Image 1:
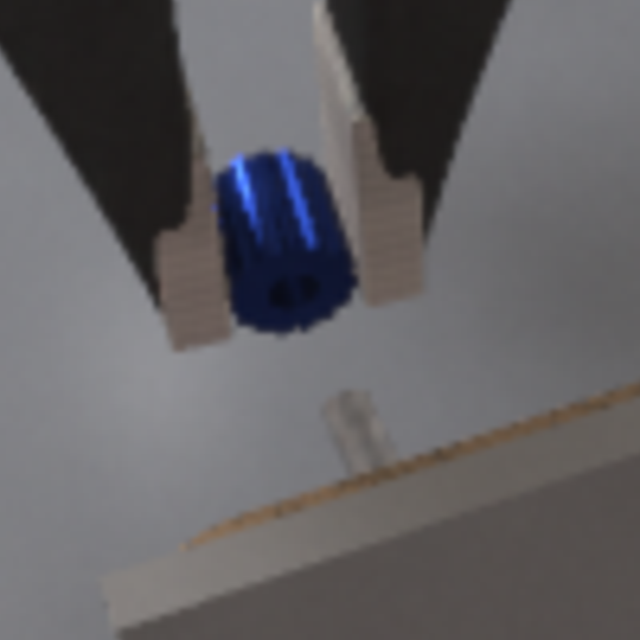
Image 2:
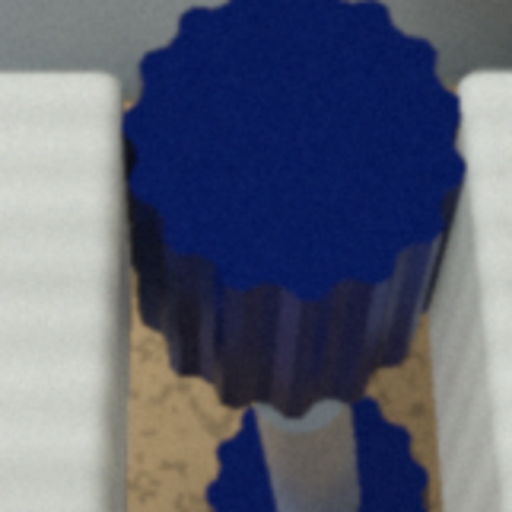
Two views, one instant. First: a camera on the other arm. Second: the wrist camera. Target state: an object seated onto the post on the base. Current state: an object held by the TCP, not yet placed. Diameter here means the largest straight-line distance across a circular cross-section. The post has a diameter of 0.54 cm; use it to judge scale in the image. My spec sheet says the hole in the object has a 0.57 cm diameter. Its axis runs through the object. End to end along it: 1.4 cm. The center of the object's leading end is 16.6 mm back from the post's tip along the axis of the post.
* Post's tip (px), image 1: (346, 406)
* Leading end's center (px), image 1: (293, 291)
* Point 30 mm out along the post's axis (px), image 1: (253, 206)
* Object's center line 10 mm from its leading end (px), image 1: (273, 224)
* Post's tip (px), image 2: (299, 383)
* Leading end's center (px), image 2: (281, 264)
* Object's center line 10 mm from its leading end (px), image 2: (290, 175)
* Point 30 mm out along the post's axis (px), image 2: (258, 136)
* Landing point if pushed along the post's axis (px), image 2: (300, 384)
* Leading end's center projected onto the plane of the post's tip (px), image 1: (347, 406)

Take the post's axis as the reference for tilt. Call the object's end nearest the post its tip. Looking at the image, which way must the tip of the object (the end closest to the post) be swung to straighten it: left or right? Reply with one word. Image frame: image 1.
right

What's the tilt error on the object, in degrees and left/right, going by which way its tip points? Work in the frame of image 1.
6° left
